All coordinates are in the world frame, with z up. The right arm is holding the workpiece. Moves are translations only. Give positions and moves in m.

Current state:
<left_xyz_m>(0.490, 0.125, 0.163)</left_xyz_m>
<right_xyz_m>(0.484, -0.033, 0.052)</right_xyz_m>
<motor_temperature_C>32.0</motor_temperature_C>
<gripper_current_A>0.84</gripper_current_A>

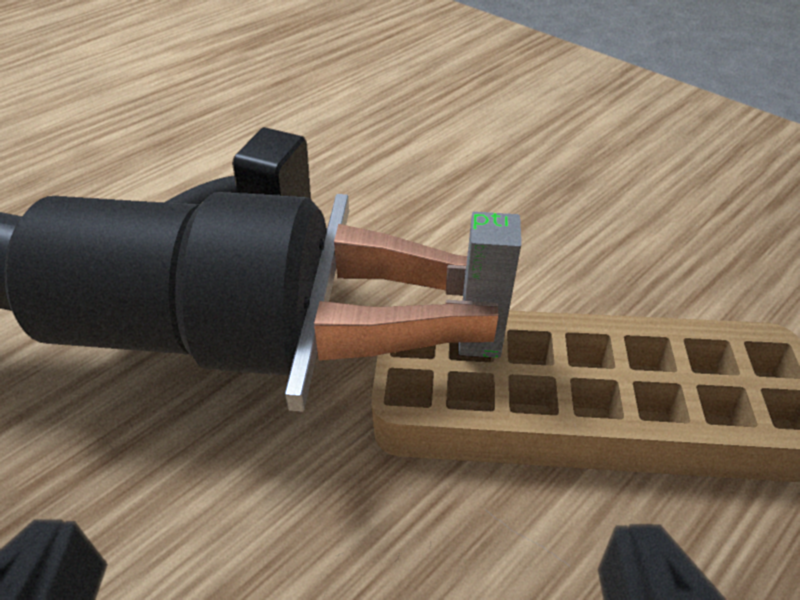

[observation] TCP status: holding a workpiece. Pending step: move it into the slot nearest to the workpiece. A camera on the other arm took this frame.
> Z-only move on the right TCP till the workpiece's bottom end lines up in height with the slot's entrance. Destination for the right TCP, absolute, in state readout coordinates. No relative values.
(0.484, -0.033, 0.049)
